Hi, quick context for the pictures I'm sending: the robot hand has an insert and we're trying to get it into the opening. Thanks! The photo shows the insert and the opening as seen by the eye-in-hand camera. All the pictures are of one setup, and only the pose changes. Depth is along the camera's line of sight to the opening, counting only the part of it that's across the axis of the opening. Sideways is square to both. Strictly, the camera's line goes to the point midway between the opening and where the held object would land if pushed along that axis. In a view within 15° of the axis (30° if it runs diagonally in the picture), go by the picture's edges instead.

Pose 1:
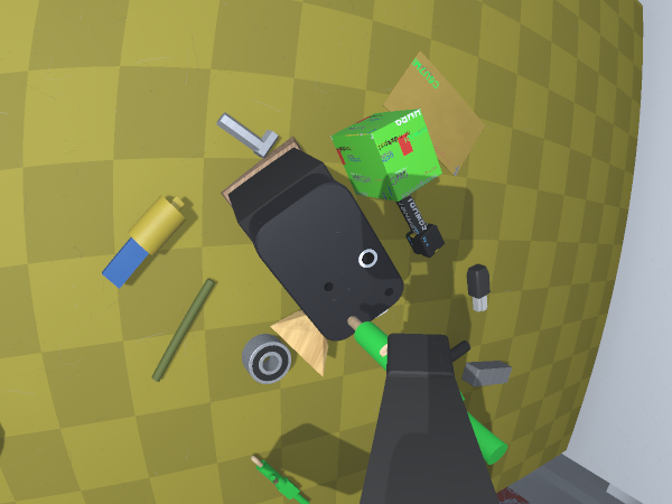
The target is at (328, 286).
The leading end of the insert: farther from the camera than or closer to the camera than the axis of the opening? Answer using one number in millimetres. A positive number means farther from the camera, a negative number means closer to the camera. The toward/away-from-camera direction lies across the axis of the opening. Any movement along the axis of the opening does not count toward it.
1.0
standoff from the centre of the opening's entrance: 27.3 mm

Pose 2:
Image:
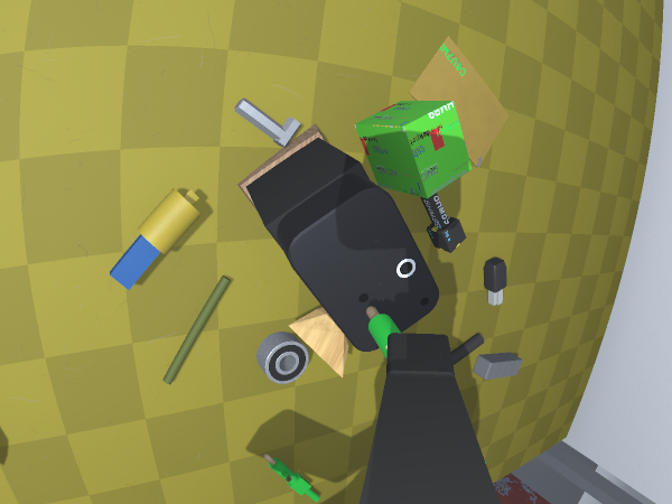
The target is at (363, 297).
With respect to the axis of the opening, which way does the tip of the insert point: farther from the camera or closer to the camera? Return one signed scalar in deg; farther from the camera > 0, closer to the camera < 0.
4.6
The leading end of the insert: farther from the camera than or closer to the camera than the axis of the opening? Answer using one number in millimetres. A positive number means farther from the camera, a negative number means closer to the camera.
-1.8
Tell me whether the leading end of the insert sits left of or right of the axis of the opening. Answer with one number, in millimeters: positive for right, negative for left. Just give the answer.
-0.7
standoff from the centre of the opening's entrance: 10.2 mm

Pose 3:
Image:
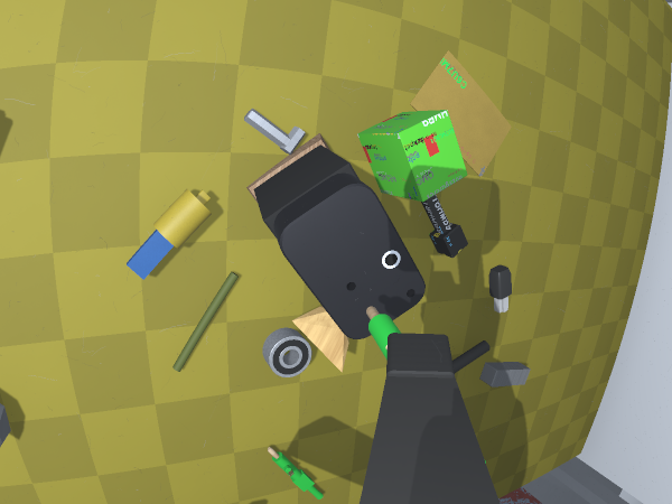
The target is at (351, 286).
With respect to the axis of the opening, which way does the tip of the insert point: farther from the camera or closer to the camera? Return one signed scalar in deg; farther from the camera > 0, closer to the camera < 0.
0.0
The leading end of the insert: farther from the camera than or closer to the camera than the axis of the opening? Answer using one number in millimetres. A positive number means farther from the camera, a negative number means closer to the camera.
-2.7
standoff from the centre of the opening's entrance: 25.8 mm

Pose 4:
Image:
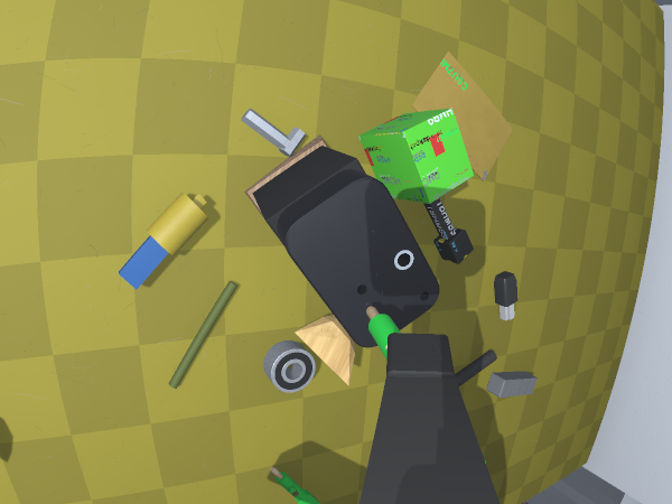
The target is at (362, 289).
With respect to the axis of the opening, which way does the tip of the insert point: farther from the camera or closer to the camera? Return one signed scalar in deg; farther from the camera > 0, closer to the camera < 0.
-1.3
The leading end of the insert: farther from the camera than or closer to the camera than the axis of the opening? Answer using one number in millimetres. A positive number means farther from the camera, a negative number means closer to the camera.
1.3
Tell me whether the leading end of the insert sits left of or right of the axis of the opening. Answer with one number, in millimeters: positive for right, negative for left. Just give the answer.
-2.4
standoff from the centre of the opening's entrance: 12.7 mm

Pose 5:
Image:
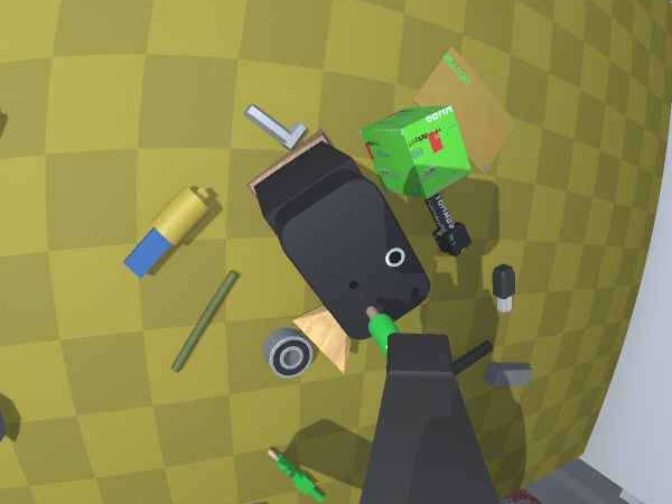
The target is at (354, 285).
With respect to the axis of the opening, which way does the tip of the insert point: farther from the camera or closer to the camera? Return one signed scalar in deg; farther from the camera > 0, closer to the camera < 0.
0.0
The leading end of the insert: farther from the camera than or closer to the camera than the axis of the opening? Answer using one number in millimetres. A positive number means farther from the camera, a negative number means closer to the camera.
0.0
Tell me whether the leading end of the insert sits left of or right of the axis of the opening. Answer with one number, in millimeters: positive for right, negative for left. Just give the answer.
0.0
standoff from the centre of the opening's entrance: 21.1 mm

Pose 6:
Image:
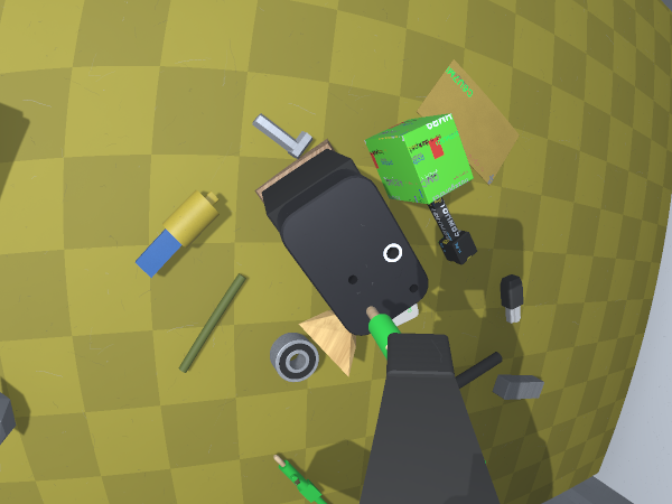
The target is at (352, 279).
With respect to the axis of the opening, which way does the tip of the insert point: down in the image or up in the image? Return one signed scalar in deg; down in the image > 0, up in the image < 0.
-3.8
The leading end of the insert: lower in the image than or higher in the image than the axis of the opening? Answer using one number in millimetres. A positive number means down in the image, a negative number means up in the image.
1.4
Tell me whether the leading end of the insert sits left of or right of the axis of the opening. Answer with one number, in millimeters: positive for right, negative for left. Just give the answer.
0.0
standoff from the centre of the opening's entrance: 26.8 mm

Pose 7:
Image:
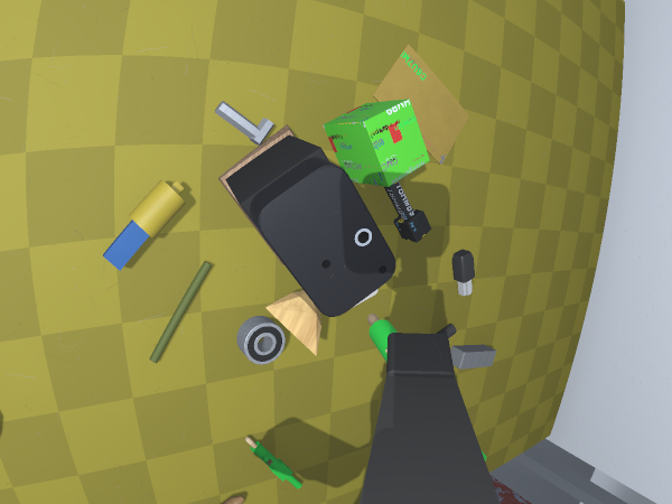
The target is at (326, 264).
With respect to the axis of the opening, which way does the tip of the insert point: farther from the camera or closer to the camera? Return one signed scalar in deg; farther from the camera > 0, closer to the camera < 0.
6.7
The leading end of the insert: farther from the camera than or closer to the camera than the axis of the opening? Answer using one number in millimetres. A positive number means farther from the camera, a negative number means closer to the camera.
6.5
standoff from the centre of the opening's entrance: 40.7 mm

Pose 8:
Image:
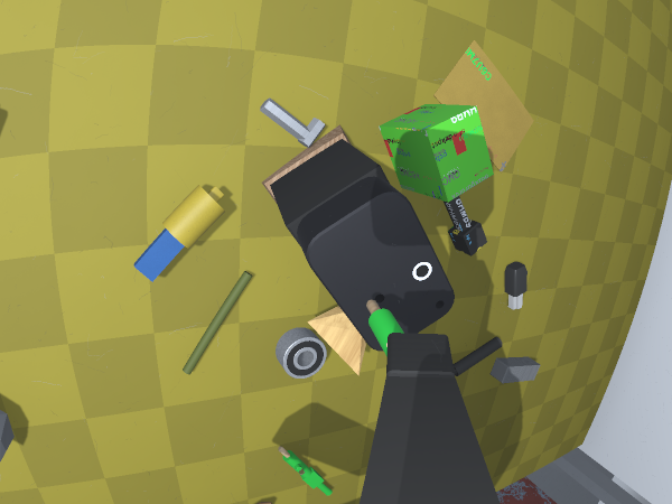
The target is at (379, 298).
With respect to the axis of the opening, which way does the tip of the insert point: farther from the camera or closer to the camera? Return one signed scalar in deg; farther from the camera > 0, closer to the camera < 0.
0.0
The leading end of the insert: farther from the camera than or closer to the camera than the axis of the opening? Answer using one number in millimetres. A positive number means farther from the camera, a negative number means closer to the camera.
-9.3
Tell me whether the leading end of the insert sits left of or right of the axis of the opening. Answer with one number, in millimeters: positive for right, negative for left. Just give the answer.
-3.8
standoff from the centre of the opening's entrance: 11.2 mm
